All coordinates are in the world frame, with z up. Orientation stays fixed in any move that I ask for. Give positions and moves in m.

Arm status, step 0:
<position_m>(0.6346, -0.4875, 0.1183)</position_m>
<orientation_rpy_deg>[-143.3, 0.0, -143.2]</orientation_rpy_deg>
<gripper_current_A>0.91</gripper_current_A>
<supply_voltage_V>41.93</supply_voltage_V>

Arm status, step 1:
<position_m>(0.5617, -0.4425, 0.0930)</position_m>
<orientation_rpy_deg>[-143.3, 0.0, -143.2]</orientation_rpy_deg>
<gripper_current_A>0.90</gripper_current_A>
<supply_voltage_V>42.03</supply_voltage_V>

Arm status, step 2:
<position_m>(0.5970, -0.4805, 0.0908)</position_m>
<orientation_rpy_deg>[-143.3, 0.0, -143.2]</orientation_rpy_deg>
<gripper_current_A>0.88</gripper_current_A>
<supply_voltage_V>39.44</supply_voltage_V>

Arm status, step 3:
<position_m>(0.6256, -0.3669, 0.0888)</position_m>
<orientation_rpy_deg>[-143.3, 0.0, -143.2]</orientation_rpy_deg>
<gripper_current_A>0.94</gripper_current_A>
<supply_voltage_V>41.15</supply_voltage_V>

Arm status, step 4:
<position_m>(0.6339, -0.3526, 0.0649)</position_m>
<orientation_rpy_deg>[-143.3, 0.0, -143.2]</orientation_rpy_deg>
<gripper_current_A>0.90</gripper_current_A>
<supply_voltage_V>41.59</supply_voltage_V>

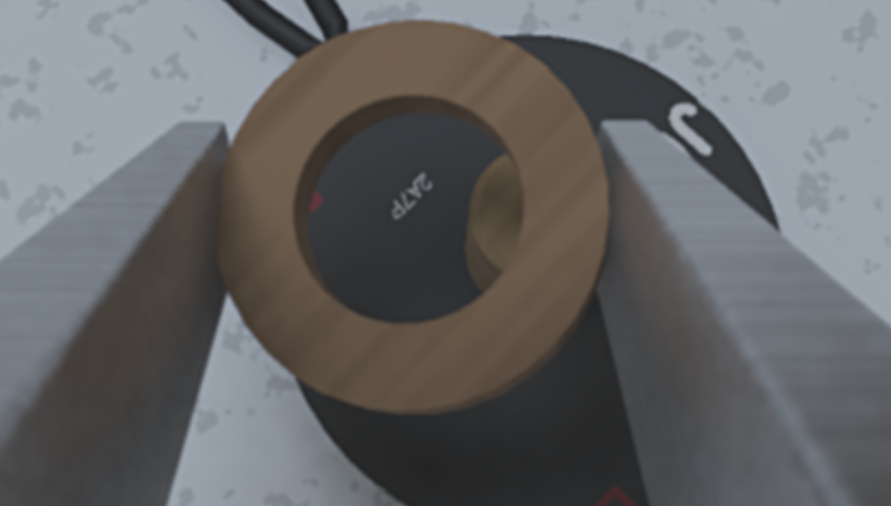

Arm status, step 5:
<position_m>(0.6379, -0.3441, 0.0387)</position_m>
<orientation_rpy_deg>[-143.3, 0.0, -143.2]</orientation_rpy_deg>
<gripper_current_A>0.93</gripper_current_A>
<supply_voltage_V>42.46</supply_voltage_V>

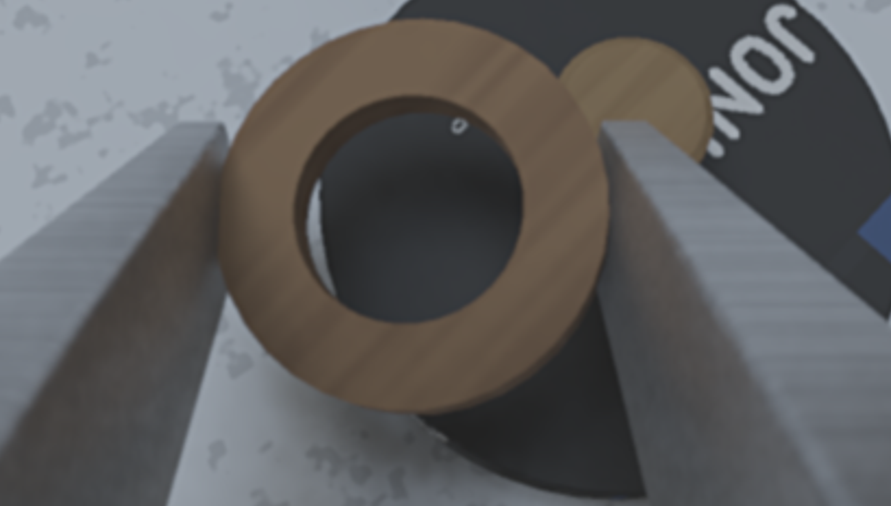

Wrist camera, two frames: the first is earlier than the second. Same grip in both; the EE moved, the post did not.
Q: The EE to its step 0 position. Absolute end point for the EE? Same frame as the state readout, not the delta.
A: (0.6346, -0.4875, 0.1183)

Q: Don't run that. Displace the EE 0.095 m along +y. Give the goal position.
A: (0.6379, -0.2491, 0.0387)
